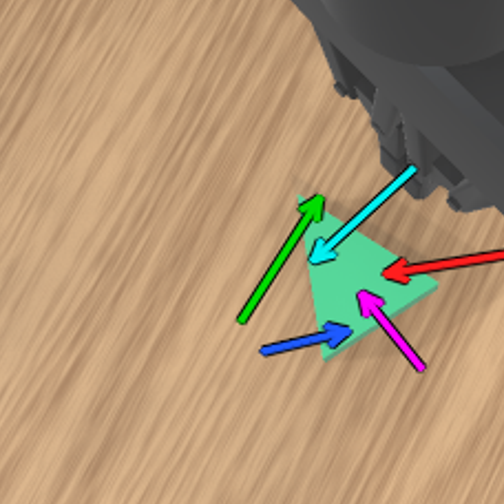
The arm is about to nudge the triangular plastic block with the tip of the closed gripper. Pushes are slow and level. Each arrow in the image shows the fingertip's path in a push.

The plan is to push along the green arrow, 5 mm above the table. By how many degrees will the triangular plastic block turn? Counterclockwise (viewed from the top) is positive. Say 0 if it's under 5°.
-29
